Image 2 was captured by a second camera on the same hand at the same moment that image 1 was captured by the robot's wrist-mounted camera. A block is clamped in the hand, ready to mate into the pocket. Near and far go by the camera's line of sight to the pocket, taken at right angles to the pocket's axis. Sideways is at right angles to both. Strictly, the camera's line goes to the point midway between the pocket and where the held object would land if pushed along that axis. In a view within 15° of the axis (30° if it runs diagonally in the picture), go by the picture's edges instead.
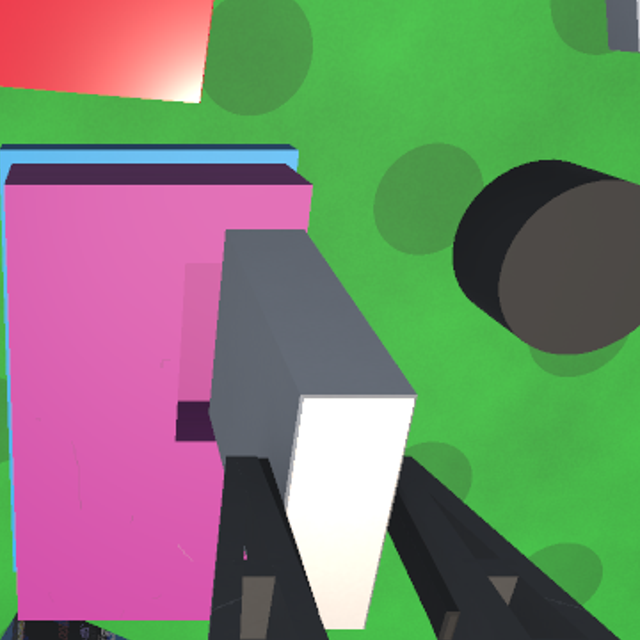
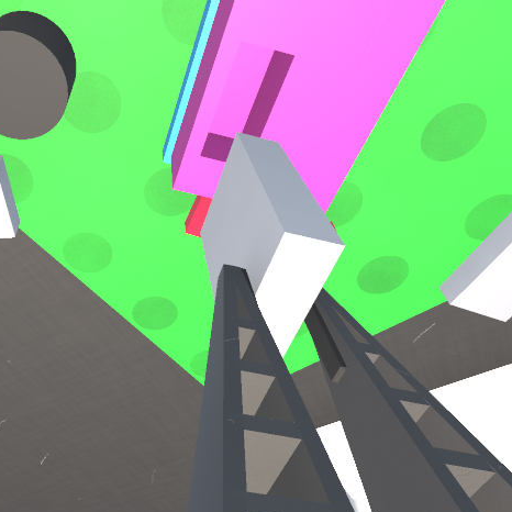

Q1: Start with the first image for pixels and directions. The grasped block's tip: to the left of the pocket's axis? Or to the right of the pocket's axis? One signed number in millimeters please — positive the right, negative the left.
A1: 8.6

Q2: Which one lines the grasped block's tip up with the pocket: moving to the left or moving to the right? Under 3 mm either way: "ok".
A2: Left

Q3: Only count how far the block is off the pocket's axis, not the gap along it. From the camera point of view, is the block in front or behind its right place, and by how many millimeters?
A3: In front, 15.0 mm

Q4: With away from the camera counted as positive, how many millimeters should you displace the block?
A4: 15.0 mm

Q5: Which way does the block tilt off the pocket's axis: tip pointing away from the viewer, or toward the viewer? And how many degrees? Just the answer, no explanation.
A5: Toward, 4°

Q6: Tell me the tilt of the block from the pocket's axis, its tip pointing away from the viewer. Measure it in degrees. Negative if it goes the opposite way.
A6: -4

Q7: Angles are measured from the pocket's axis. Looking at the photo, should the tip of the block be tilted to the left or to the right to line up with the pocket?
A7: To the left.

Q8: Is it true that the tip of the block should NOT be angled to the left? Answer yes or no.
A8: no
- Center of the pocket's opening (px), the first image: (222, 356)
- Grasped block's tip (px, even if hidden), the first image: (253, 325)
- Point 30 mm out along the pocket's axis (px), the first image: (243, 405)
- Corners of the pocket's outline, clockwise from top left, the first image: (185, 263), (275, 263), (257, 441), (175, 441)
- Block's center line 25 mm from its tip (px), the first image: (277, 381)
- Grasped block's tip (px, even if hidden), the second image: (237, 189)
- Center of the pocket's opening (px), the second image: (244, 109)
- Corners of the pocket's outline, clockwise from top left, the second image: (240, 40), (294, 55), (247, 167), (200, 156)
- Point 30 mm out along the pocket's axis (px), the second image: (256, 143)
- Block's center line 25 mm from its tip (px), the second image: (249, 223)
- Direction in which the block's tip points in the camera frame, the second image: [0.01, -0.59, 0.81]
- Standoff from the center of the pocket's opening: 30.6 mm
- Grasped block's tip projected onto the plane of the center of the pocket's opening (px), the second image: (227, 151)
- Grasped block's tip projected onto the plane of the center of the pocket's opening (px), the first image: (230, 283)

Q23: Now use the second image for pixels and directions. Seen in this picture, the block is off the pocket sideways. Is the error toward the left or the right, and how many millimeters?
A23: Toward the left, 10.5 mm

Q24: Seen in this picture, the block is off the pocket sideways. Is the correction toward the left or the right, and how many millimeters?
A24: Toward the right, 10.5 mm
